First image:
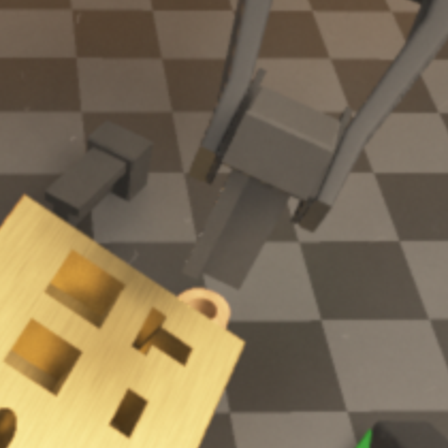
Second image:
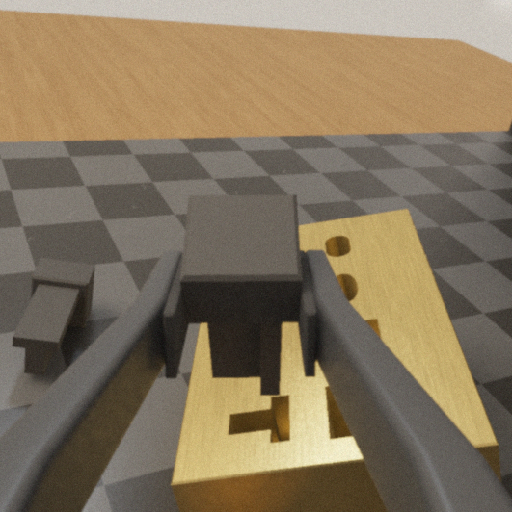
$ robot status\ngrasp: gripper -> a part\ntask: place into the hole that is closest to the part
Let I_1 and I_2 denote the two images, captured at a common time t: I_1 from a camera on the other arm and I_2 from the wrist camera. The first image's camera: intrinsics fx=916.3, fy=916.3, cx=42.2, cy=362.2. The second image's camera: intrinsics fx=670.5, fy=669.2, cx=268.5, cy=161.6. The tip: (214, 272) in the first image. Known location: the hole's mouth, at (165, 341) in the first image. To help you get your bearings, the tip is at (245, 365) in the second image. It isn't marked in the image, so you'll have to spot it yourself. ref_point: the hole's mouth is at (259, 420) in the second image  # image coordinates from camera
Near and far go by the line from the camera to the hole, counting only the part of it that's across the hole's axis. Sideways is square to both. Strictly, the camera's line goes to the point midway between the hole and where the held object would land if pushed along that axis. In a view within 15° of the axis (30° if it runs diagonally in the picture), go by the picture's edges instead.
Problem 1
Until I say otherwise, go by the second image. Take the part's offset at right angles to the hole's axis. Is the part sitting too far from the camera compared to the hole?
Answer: No
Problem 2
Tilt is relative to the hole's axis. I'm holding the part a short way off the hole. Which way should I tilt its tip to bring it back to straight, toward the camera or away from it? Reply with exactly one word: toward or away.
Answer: toward
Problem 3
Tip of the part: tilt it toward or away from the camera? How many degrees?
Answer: Toward, 21°
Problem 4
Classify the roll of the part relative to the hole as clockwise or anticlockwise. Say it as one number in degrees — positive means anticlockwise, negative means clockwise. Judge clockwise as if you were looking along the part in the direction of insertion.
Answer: 0
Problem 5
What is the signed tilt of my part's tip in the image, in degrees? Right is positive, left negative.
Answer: -7°
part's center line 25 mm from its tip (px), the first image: (248, 207)
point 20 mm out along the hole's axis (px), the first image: (193, 313)
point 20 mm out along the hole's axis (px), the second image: (247, 371)
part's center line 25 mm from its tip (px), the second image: (244, 313)
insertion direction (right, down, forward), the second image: [0.18, 0.91, 0.38]
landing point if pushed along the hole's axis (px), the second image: (265, 444)
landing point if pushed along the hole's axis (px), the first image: (170, 317)
